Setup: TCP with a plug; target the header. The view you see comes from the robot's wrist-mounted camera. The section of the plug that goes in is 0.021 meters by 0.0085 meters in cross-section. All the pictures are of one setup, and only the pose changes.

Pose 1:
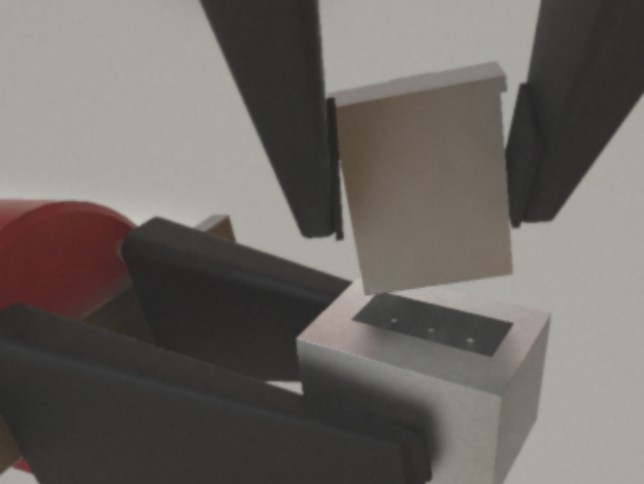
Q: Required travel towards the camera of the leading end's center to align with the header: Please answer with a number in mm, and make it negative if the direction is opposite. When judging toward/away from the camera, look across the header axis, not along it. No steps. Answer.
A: 5.9

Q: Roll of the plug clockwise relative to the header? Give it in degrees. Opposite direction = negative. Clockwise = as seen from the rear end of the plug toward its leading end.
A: -27

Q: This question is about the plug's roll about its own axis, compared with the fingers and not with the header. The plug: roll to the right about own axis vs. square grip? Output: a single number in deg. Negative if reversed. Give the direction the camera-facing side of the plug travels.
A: -4

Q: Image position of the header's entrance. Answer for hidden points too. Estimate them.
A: (431, 321)

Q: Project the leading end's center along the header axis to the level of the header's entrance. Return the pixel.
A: (435, 300)

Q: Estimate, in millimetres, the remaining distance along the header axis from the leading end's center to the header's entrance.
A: 4.6 mm

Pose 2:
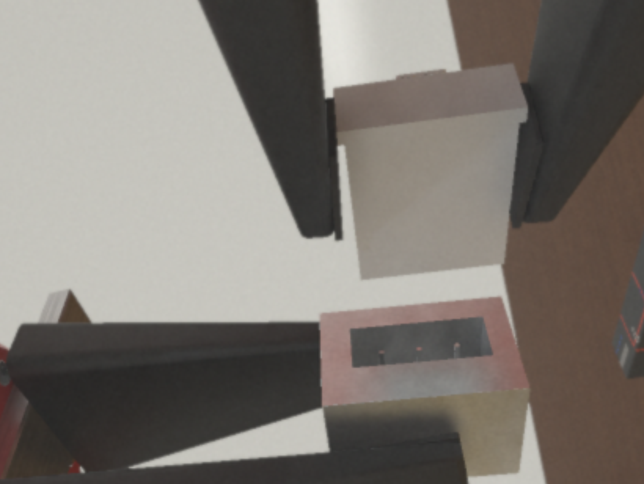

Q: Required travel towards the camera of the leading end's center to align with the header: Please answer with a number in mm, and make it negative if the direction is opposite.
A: 5.8

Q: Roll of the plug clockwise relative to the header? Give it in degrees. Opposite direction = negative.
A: 0

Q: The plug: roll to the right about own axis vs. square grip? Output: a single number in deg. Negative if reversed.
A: 1

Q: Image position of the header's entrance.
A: (419, 341)

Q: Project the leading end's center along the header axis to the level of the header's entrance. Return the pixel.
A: (428, 317)

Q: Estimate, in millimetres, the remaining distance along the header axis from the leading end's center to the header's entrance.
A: 12.9 mm

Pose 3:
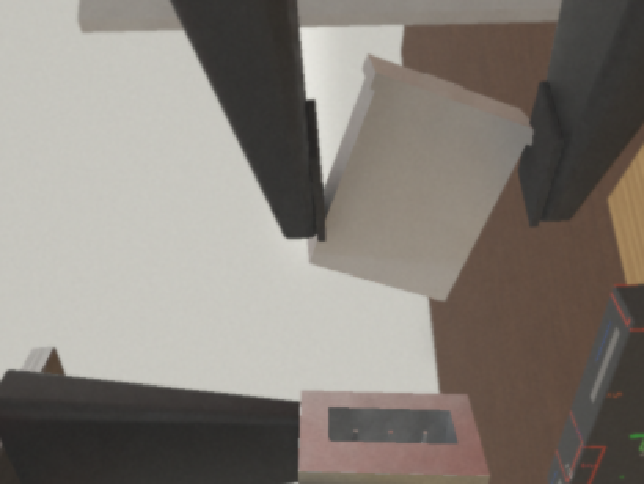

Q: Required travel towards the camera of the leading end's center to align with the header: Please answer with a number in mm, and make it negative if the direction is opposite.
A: -0.9

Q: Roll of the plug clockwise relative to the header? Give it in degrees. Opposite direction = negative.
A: -3

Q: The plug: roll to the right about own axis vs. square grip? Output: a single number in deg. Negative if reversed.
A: 3

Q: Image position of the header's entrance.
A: (391, 425)

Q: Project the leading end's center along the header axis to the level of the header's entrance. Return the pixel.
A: (360, 424)

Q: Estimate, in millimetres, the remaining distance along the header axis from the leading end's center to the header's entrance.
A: 29.8 mm

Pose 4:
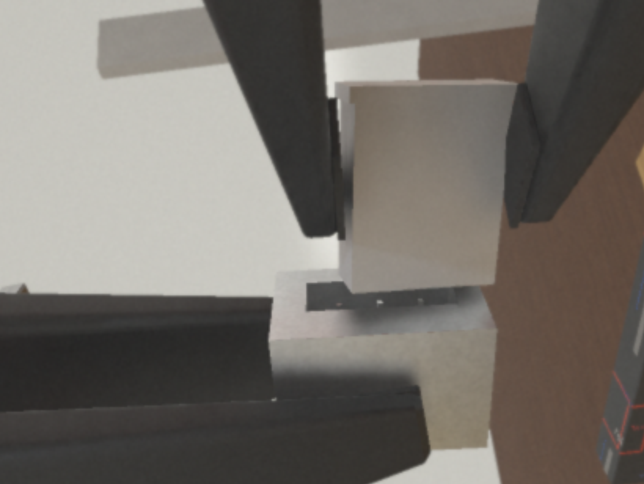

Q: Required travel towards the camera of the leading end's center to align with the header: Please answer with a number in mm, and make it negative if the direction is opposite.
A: 0.9

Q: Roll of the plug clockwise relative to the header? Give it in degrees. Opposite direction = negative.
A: -11

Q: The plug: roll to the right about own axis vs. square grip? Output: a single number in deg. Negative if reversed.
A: 12

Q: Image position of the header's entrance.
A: (379, 292)

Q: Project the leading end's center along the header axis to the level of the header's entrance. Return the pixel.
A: (414, 289)

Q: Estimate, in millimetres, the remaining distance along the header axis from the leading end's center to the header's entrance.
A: 1.5 mm

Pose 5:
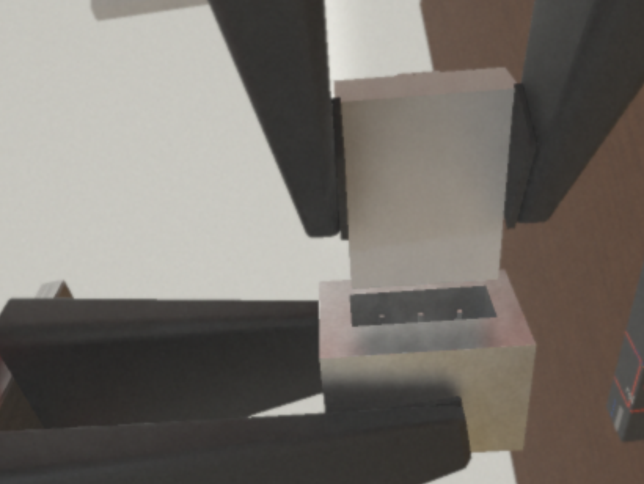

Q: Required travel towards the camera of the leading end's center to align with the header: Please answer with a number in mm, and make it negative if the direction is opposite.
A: 0.0

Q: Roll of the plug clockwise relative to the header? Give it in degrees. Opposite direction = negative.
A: 0

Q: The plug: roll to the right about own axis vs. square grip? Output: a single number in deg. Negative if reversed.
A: 0

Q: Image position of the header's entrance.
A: (420, 305)

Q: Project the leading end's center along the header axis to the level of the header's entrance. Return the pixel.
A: (420, 305)

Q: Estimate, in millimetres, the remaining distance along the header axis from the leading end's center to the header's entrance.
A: 6.2 mm

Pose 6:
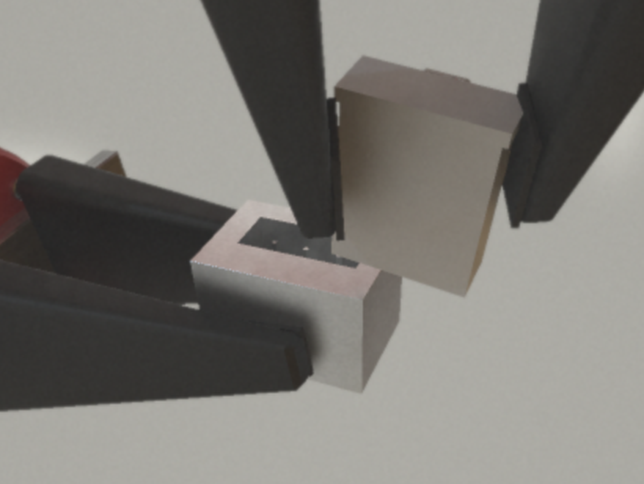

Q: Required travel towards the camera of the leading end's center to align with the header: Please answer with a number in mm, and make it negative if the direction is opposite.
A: -13.6

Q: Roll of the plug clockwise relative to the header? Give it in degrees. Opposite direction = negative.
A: 3

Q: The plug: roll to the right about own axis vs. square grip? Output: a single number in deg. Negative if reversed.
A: -26

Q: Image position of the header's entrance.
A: (305, 241)

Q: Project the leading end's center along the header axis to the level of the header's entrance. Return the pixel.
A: (404, 289)

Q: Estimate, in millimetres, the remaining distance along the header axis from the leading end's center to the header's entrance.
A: 5.6 mm

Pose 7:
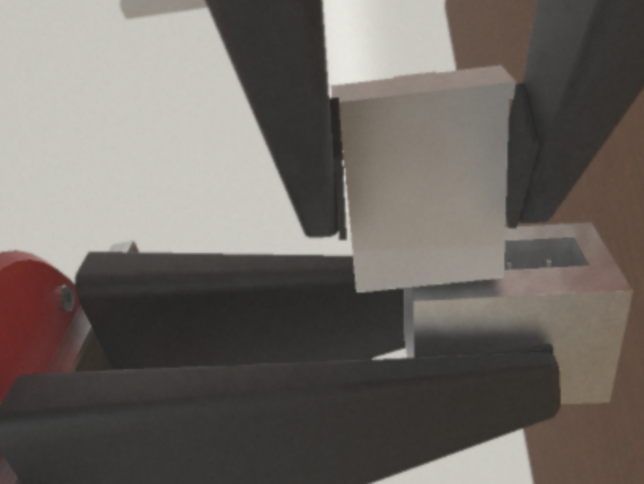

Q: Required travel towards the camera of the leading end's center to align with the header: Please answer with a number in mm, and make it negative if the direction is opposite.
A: -7.5

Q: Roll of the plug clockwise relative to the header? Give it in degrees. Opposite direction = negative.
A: -2

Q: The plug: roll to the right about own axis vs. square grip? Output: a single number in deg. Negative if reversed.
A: 0

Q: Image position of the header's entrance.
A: (509, 254)

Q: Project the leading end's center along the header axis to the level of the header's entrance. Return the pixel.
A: (426, 277)

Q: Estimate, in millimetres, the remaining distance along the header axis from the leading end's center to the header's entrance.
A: 0.7 mm

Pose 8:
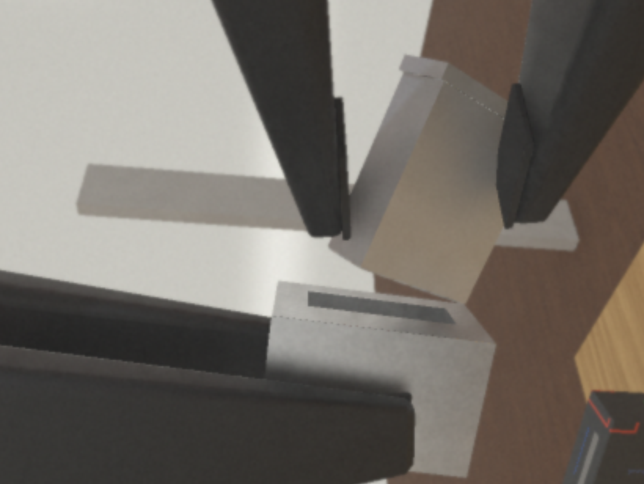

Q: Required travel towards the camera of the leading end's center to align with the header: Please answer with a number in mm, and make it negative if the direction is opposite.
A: -2.3

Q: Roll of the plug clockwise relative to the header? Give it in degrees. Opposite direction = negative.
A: -31

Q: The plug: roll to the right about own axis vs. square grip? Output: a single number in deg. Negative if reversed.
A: 34

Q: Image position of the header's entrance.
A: (380, 307)

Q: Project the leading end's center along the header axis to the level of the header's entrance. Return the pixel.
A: (391, 313)

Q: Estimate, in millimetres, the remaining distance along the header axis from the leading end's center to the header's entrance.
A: 5.3 mm
